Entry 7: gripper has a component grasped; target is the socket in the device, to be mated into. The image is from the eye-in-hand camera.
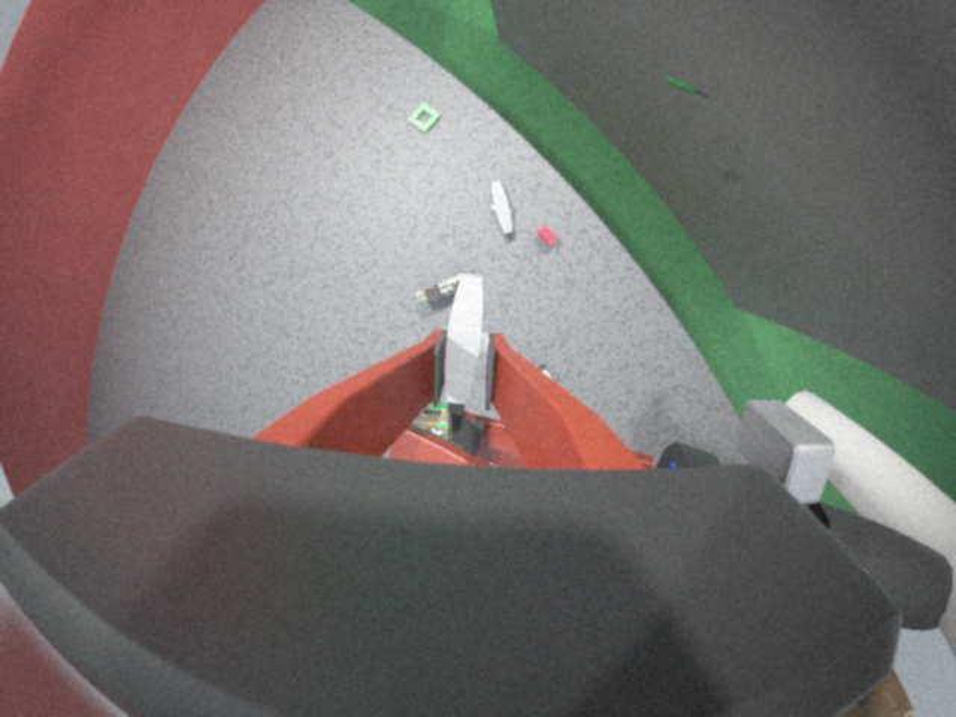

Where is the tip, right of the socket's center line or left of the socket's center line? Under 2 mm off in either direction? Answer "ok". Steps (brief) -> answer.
Tip at (455, 411), socket at (432, 412)
Gap along the axis ≈ 0.7 mm
Pushed straight in, it lands at (455, 413)
Its miss has a component of 22.9 px right
Scale that way ≈ 2.11 px/mm
Offset = 22.9 / 2.11 = 10.9 mm
Final answer: Right
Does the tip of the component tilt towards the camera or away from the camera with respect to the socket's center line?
Away
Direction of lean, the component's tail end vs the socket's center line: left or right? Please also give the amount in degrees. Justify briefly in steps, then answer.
Tip at (455, 411)
50 mm back along its center line: (468, 309)
If it were straight, that would be at (458, 305)
The difference has a component of 9.3 px right
At about 2.33 px/mm, that's 9.3 / 2.33 = 4.0 mm
Its tail end leans asin(4.0 / 50) = 5° that way, so its tip points left
Final answer: Right, 5°
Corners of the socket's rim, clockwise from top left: (424, 409), (441, 410), (440, 414), (423, 413)
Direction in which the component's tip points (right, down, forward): [-0.13, 0.91, 0.40]
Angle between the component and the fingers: 83°
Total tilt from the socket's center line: 10°
